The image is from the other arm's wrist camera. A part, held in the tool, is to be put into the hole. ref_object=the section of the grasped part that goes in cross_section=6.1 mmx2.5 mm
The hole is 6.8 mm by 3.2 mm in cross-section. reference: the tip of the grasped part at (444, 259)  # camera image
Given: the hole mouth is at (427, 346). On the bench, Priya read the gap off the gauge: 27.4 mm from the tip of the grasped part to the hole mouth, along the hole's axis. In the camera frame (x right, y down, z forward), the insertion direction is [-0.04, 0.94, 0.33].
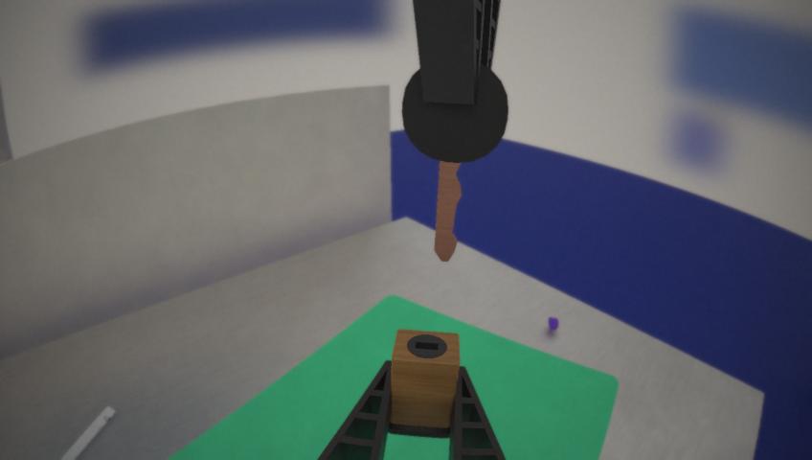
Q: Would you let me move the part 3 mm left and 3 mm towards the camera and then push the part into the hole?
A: Yes. It's already straight, so go ahead.
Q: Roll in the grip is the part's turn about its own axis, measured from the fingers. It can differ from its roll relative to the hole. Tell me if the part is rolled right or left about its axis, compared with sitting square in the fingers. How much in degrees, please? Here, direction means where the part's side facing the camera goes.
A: Right, 19°
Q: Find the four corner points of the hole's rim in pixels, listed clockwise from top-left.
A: (416, 342), (438, 343), (438, 350), (415, 348)
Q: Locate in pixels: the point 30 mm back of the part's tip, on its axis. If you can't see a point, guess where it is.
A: (452, 148)
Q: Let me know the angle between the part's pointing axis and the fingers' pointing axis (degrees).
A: 0°
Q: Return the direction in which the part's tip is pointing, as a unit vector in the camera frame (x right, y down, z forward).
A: [-0.04, 0.94, 0.33]
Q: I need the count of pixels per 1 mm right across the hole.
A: 3.4
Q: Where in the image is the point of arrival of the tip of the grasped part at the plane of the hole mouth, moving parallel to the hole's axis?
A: (437, 341)
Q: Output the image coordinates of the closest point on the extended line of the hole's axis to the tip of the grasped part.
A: (433, 262)
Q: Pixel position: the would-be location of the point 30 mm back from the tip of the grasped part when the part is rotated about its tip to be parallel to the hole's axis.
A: (452, 148)
